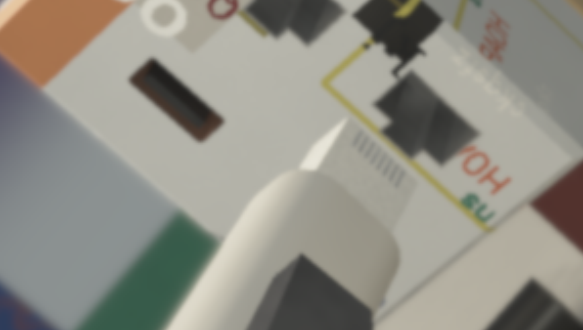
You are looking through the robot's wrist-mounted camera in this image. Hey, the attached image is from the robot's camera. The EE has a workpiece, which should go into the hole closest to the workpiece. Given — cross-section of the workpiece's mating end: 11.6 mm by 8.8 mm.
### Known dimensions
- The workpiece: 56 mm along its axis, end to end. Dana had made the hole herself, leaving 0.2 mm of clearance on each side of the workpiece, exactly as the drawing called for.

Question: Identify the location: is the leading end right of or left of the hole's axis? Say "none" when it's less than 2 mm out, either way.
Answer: Left
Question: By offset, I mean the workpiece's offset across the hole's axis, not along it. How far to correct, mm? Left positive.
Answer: -5.3 mm
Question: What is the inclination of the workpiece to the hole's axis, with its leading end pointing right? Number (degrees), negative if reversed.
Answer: 6.7
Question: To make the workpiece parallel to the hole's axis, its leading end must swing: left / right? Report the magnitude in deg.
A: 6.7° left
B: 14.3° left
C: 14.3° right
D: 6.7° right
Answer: A
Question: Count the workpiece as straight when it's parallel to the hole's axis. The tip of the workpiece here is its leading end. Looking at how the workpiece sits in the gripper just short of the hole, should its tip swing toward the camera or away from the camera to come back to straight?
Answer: Its tip should swing 4.2° away from the camera.
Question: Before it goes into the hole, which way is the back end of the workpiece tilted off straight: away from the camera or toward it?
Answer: The back end is tilted 4.2° away from the camera.
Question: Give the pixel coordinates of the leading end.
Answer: [366, 162]
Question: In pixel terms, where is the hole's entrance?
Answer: [426, 119]
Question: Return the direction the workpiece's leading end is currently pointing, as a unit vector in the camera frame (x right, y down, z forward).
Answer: [0.21, -0.41, 0.89]
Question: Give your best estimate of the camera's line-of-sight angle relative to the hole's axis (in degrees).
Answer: 31.1°
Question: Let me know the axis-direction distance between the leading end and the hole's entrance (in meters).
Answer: 0.0136 m
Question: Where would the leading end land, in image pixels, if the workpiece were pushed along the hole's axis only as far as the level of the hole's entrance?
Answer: [386, 106]
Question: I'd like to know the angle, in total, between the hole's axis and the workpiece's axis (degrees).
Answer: 7.9°
